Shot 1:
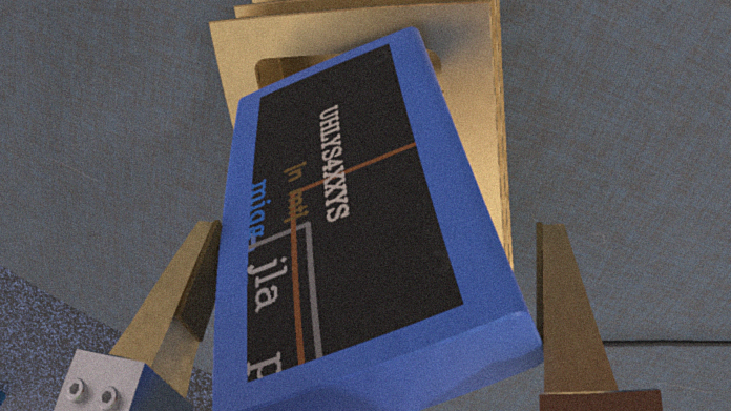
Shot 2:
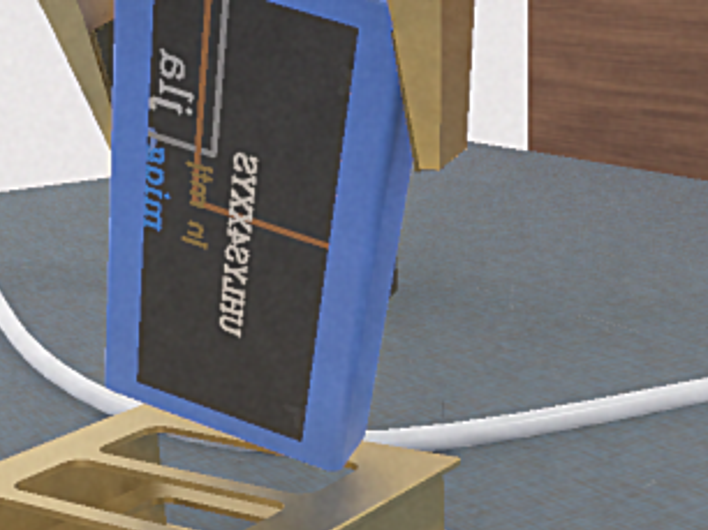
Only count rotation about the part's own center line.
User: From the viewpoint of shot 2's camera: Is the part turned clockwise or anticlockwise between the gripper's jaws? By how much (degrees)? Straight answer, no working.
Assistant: Anticlockwise, 11°
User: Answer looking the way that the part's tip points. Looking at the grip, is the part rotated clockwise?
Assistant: No
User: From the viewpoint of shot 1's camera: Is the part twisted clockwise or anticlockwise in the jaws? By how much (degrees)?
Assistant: Anticlockwise, 11°
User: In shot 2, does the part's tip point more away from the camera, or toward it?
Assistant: Away
